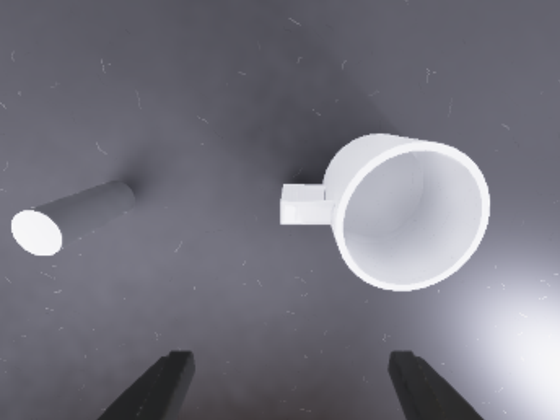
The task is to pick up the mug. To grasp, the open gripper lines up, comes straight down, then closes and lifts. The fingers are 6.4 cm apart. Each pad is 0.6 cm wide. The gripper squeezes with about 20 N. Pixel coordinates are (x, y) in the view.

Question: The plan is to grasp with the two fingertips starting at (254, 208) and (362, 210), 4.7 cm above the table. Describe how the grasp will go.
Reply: It's held firmly, and lifts cleanly.
